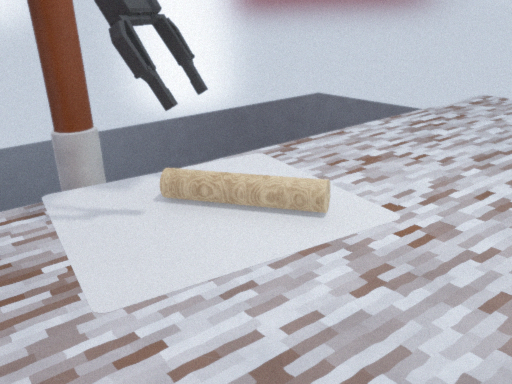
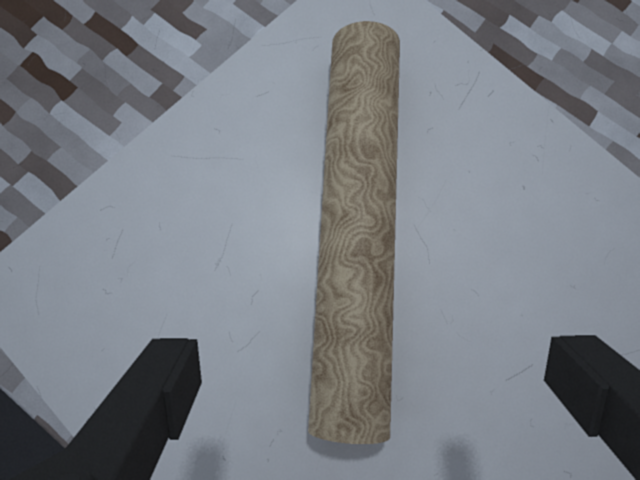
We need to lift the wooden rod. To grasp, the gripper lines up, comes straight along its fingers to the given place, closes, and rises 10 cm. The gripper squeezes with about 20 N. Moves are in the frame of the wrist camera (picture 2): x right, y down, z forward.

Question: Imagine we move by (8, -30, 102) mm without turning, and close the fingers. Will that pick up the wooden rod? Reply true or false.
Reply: false
